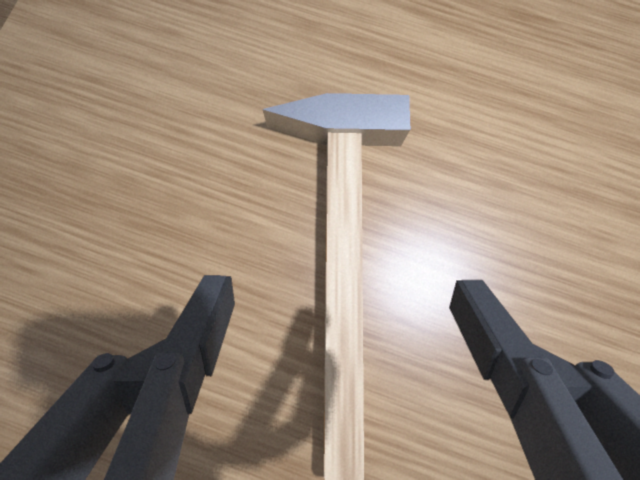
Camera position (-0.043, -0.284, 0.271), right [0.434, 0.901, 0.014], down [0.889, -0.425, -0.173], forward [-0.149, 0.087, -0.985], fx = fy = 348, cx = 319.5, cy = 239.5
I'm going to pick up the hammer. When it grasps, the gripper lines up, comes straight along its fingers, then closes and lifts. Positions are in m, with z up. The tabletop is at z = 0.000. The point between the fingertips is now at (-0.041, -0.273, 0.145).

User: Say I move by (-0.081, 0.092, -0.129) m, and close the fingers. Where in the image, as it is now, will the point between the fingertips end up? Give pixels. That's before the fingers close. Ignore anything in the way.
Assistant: (389, 150)

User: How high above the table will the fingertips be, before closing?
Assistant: 0.016 m

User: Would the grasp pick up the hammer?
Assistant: No
